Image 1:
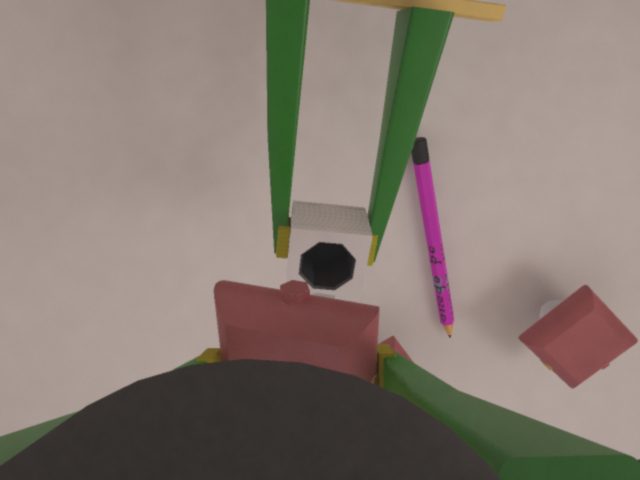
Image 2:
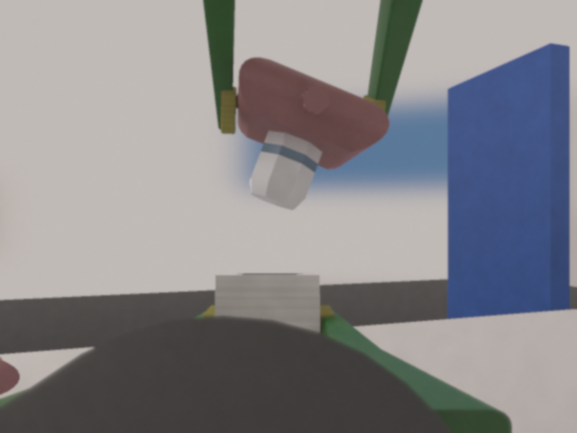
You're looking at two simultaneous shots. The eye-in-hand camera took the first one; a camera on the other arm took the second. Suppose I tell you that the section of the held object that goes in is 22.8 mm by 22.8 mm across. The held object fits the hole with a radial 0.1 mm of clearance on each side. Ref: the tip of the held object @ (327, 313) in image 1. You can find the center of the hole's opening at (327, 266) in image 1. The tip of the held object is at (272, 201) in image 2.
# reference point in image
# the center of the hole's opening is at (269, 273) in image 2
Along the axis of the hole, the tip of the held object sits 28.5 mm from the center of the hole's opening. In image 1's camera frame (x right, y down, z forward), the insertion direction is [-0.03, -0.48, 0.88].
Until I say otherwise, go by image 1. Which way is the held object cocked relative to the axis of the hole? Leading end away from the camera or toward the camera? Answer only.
Away
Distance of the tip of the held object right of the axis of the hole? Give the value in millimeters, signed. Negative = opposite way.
-1.5
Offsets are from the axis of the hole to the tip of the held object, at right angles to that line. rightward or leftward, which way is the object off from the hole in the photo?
leftward
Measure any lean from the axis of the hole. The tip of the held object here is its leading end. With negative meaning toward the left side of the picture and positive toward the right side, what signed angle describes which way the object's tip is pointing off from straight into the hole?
+20°
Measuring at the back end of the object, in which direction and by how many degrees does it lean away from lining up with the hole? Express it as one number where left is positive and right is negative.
+20°
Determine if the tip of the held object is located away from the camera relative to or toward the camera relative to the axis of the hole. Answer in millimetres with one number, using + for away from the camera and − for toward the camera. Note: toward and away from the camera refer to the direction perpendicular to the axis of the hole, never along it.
+4.1
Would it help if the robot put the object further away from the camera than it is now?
No
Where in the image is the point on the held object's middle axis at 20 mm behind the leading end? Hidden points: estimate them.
(310, 342)
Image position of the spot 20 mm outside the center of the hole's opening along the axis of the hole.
(329, 292)
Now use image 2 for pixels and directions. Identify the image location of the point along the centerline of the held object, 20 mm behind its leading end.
(289, 155)
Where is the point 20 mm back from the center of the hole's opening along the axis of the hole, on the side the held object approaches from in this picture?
(270, 222)
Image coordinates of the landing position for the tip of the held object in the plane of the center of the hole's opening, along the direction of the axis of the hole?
(272, 273)
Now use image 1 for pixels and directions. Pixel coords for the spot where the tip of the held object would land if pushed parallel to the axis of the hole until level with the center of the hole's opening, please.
(324, 274)
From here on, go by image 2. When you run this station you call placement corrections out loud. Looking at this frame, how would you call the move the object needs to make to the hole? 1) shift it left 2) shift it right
1
